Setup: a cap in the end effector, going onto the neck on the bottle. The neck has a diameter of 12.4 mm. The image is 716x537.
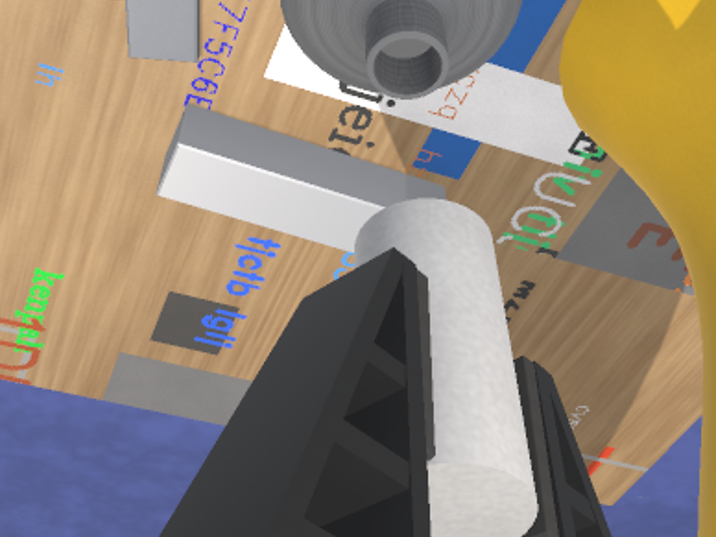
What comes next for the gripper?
It's lined up and straight, so push it straight on.
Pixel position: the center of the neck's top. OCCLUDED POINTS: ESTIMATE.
[407, 67]
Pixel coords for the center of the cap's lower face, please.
[423, 247]
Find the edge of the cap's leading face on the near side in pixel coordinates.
[419, 196]
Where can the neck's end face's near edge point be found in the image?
[404, 32]
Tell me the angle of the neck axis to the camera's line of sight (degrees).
36
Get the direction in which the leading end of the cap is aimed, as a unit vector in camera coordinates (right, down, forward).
[-0.02, -0.57, 0.82]
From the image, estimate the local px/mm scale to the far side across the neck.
5.5
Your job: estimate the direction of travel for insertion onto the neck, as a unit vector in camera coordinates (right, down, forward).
[-0.02, -0.58, 0.82]
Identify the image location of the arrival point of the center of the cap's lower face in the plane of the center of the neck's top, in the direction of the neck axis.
[407, 68]
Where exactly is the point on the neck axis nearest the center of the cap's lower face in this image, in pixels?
[423, 245]
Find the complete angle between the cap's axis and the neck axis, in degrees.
0
